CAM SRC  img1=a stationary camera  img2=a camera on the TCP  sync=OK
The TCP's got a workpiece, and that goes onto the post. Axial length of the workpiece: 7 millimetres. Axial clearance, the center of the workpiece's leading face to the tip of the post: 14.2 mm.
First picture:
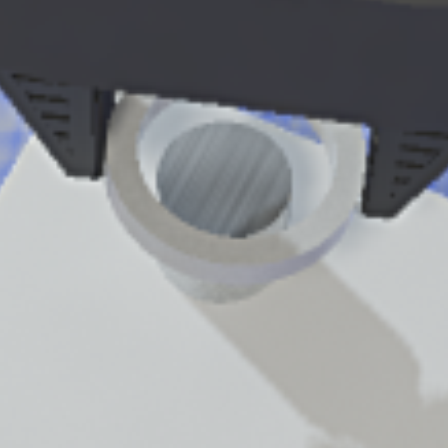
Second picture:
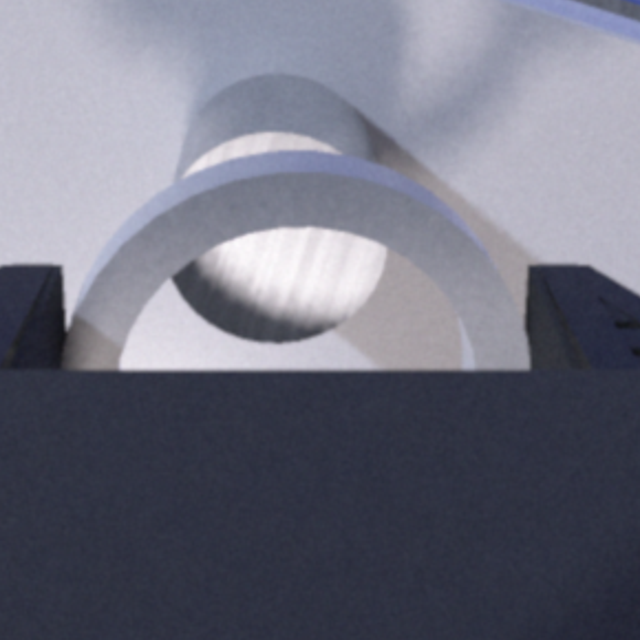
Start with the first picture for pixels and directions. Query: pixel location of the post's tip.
[224, 180]
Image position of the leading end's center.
[233, 171]
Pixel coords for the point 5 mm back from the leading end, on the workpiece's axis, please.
[236, 155]
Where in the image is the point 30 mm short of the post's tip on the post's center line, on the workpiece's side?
[231, 82]
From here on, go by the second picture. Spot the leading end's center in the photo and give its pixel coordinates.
[292, 365]
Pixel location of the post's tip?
[274, 241]
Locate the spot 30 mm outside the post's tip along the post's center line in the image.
[269, 383]
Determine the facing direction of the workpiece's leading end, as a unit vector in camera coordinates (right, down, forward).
[-0.06, -0.35, 0.93]
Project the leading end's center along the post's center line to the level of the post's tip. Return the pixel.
[293, 301]
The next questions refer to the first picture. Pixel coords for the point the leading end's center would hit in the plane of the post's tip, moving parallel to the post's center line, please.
[230, 215]
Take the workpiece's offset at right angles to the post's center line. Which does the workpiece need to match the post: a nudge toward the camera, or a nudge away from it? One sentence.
It needs a nudge away from the camera.
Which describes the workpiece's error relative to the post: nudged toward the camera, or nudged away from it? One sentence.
It's nudged toward the camera.
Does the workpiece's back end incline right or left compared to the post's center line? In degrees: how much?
4 deg right
